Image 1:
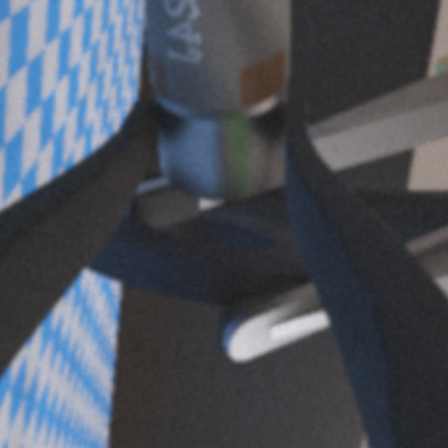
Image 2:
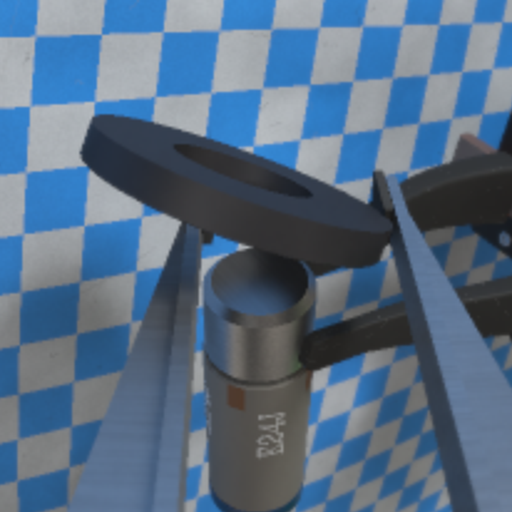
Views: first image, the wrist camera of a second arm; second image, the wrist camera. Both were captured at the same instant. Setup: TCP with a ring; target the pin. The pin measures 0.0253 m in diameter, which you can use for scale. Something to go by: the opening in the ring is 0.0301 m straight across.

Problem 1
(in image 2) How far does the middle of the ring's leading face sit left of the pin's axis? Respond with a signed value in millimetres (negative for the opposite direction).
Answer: 6
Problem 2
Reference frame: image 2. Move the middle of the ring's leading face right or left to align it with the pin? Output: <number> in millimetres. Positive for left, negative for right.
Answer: -6
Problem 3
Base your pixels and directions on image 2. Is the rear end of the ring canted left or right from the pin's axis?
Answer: right
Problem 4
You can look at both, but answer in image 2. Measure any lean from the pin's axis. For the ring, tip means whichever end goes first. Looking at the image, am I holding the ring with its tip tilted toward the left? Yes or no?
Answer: Yes
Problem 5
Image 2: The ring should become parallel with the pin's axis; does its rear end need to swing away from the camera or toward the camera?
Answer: toward
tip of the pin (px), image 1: (224, 167)
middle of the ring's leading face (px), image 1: (212, 231)
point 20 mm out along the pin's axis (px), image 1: (227, 241)
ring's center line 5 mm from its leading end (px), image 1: (208, 253)
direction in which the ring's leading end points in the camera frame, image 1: [0.18, -0.98, 0.06]
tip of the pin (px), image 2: (259, 280)
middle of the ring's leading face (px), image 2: (230, 204)
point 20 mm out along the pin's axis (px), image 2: (260, 210)
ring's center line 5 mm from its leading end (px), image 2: (239, 181)
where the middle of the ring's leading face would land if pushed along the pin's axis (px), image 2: (231, 279)
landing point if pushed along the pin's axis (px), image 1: (208, 153)
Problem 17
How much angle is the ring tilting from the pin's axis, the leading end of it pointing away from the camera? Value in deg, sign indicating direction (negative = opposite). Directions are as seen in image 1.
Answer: 32
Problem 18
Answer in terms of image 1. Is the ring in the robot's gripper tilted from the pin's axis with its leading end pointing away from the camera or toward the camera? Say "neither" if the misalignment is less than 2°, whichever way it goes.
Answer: away
